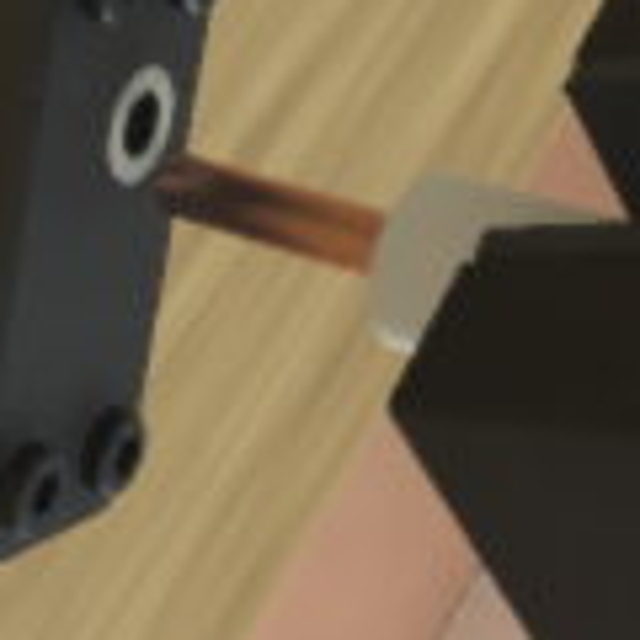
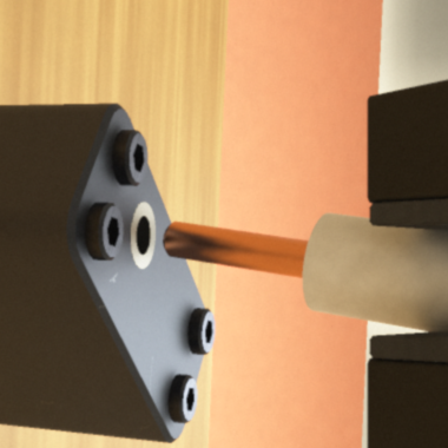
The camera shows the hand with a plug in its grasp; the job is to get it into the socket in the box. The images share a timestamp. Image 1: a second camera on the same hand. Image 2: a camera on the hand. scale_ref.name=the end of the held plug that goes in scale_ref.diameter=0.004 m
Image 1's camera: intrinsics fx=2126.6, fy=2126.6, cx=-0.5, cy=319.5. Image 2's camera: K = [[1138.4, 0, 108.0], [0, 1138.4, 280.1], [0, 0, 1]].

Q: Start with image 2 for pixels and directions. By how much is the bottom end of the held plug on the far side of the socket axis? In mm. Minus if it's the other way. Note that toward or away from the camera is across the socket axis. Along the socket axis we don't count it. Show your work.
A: Image 2: leading end at (169, 238), socket at (143, 235)
Image 1: leading end at (170, 182), socket at (140, 124)
Let g be the gap along the axis, d the offset away from image 2's camera, and s the offset downward in image 2
s ≈ 0.2 mm
In image 2 it looks 2.9 mm out along the axis: 0.93 g + 0.37 d = 2.9
In image 1 it looks 2.9 mm across the axis (down is positive): 0.61 d + 0.79 s = 2.9
Solving: g = 1.3 mm, d = 4.5 mm
Answer: +4.5

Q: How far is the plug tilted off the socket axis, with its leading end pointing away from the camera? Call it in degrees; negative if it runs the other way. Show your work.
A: If it were straight, the plug would be seen about 70° from end-on
It's seen about 62° from end-on
Its back end leans 70 - 62 = 8° closer to the camera, so its leading end points farther from the camera
Answer: +8

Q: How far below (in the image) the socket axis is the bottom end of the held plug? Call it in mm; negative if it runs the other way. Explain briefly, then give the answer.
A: Leading end at (169, 238), socket at (143, 235)
Gap along the axis ≈ 1.4 mm
Pushed straight in, it lands at (157, 237)
Its miss has a component of 2.1 px down in the image
Scale that way ≈ 9.13 px/mm
Offset = 2.1 / 9.13 = 0.2 mm
Answer: +0.2

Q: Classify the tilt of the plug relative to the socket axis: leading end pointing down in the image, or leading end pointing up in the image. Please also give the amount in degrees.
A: up, 6°
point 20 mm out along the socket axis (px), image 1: (449, 212)
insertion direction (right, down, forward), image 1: [-0.82, -0.29, 0.49]
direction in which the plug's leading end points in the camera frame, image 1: [-0.72, -0.28, 0.63]
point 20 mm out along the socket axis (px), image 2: (327, 241)
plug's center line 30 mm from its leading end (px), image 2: (438, 280)
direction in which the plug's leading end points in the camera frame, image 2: [-0.85, -0.15, 0.51]
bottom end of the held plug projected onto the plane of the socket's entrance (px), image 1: (151, 176)

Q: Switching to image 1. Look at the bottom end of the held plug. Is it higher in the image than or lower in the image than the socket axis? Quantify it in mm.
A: lower, 2.8 mm
